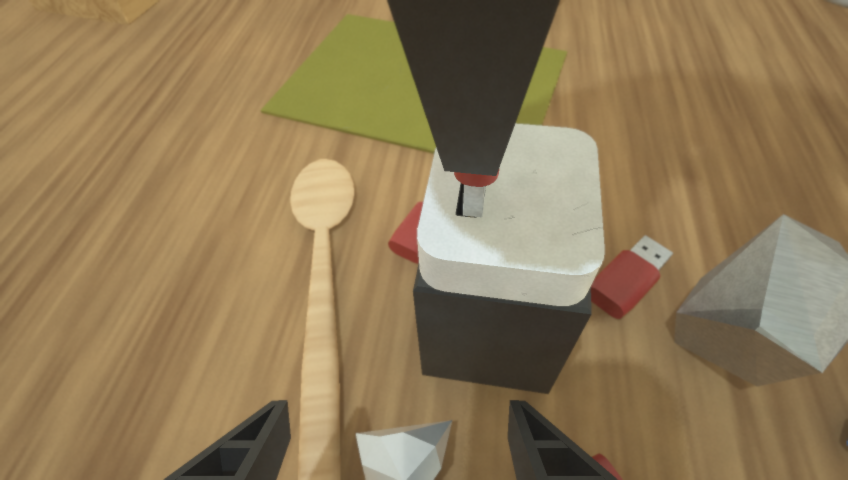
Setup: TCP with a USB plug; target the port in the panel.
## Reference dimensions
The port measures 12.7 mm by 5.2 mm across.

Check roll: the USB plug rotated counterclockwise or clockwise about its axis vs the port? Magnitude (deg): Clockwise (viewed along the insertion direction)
0°
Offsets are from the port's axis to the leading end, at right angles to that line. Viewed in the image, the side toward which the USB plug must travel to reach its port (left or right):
Left
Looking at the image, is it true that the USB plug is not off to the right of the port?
No
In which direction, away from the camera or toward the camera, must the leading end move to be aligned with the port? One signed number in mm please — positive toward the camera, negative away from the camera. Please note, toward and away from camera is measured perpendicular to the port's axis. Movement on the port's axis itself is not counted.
-1
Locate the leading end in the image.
(475, 197)
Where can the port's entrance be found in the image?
(469, 196)
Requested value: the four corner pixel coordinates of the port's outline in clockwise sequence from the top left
(461, 176), (482, 178), (477, 218), (455, 215)
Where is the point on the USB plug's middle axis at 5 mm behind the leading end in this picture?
(476, 182)
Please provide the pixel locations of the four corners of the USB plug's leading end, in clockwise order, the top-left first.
(468, 178), (486, 180), (482, 218), (462, 216)
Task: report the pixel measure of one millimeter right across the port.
4.2
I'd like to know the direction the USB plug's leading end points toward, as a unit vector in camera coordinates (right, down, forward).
[0.04, 0.59, 0.80]
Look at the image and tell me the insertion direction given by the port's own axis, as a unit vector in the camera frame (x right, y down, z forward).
[0.04, 0.59, 0.80]
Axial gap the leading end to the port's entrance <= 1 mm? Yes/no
Yes
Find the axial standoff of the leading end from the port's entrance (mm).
0 mm
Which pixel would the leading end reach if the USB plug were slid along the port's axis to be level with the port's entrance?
(474, 198)
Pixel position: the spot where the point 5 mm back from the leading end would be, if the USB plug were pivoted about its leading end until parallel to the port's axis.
(476, 182)
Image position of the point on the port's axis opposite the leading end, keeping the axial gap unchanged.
(469, 195)
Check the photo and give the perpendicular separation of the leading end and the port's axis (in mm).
1 mm
